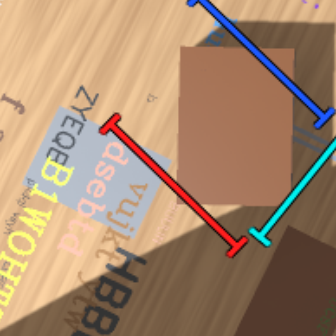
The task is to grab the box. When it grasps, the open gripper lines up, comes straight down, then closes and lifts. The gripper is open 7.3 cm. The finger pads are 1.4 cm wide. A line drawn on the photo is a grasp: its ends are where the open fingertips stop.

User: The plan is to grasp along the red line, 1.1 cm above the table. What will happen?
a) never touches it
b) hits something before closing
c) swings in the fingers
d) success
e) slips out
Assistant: e
